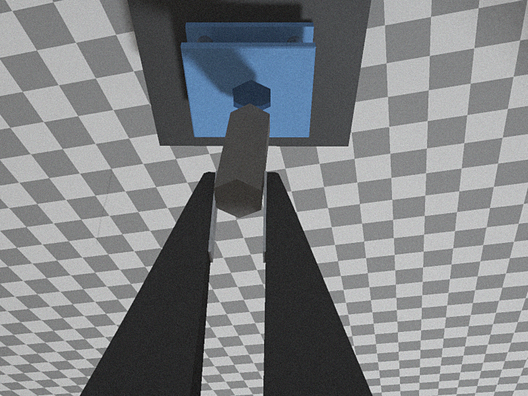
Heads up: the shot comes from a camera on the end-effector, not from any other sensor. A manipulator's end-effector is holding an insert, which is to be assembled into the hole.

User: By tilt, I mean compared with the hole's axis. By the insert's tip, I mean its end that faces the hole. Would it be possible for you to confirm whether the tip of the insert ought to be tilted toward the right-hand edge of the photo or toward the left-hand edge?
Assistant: It ought to be tilted toward the left-hand edge.

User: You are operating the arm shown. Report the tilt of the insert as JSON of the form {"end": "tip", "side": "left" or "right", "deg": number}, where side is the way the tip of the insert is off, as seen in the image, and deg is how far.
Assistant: {"end": "tip", "side": "right", "deg": 4}

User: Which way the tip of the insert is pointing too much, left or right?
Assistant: It points too much to the right.

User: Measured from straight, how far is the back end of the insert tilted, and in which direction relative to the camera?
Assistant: 5°, toward the camera

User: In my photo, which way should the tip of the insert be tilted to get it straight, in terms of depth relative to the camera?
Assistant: Toward the camera

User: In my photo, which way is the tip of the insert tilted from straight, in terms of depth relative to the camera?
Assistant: Away from the camera
